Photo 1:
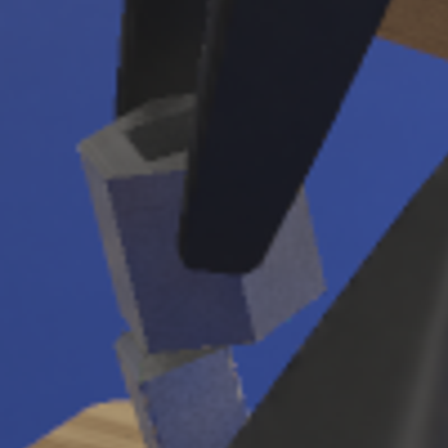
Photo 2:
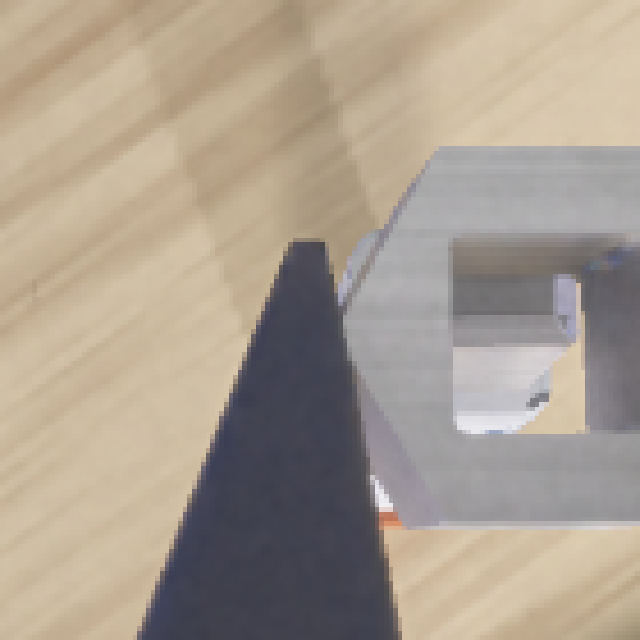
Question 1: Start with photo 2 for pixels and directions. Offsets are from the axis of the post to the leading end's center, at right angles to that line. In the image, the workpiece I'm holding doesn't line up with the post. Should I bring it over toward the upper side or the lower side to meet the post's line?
upper

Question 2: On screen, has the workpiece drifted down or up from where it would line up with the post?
Down

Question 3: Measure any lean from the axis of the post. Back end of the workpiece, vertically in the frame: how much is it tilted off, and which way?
2.7°, down

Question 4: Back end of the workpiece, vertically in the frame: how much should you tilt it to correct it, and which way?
2.7°, up

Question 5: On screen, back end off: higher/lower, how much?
Lower, 2.7°
